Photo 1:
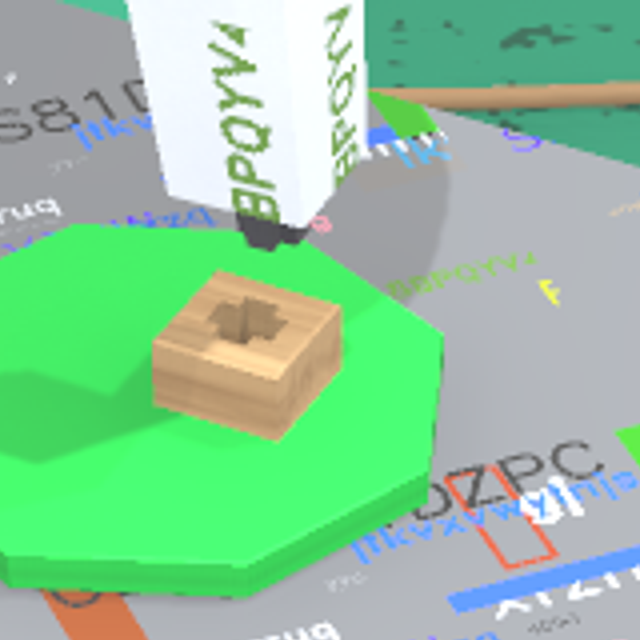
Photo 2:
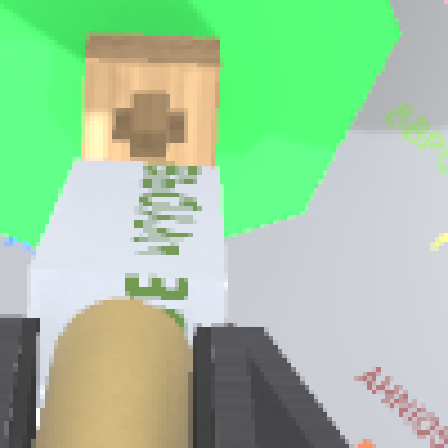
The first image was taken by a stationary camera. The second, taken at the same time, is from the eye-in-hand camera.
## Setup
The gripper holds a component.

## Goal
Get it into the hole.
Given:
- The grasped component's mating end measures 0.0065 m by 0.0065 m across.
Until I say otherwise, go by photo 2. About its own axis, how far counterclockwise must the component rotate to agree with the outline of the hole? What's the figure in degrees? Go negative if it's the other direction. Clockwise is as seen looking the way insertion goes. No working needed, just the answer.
0
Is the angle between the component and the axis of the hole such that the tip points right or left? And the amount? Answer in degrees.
Right, 3°
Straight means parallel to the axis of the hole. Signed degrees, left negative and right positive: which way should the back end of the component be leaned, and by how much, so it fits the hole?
+3°
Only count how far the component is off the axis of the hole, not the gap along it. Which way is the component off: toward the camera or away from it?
Away from the camera, 3.4 mm.
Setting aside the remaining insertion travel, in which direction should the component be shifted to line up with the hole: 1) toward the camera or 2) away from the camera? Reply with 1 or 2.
1
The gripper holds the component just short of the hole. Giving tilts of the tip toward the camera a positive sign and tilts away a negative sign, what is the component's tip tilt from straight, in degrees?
-3°
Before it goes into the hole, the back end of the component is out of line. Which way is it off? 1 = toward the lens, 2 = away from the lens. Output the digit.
1
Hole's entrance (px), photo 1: [246, 321]
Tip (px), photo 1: [274, 231]
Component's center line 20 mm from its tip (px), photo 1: [254, 59]
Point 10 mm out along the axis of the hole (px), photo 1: [243, 236]
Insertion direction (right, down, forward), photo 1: [-0.05, 0.74, 0.67]
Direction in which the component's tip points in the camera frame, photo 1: [0.01, 0.73, 0.69]
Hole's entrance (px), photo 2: [149, 125]
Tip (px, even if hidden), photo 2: [148, 206]
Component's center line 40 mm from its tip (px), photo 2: [118, 407]
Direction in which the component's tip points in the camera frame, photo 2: [0.09, -0.29, 0.95]
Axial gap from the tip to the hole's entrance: 11.6 mm
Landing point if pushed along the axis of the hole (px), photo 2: [148, 156]
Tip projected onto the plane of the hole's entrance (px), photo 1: [277, 330]
